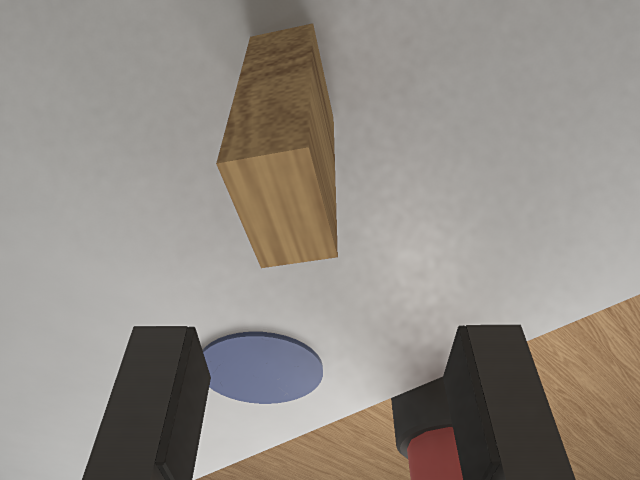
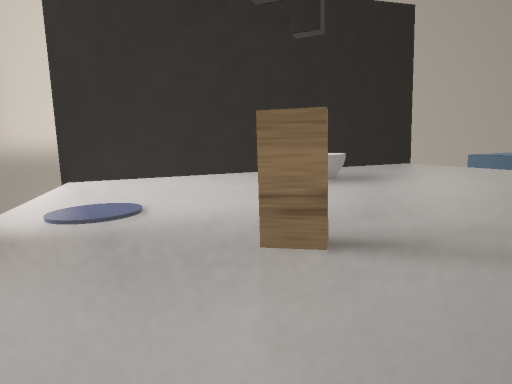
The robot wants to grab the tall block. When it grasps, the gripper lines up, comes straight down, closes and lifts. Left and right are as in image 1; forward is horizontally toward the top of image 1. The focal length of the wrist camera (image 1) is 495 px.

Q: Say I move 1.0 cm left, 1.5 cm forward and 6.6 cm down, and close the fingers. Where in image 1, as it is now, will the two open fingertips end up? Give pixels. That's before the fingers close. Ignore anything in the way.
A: (202, 134) and (385, 132)

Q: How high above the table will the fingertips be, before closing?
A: 7.6 cm

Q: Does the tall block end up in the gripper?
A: Yes
